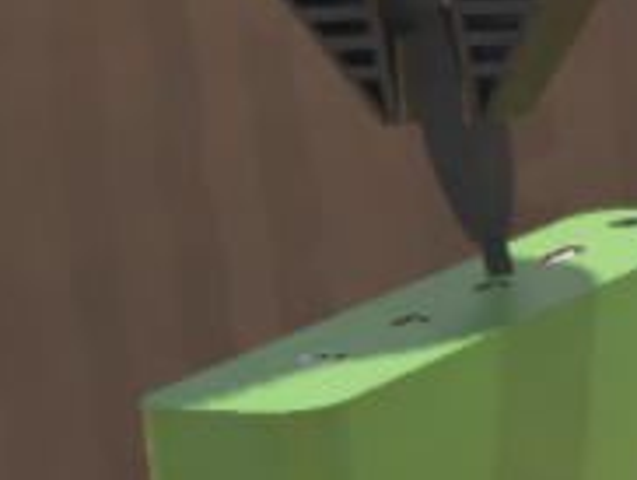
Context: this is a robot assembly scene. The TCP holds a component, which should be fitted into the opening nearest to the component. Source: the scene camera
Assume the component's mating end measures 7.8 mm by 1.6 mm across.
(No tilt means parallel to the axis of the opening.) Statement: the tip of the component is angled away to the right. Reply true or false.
true
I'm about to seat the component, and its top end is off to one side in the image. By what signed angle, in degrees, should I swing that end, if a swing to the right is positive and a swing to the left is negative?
7°
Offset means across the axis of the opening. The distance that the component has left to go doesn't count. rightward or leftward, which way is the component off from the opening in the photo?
rightward
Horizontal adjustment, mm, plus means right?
-2.6 mm
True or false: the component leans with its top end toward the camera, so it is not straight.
False
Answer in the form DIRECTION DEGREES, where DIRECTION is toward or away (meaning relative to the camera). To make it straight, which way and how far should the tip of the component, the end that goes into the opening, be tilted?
away 14
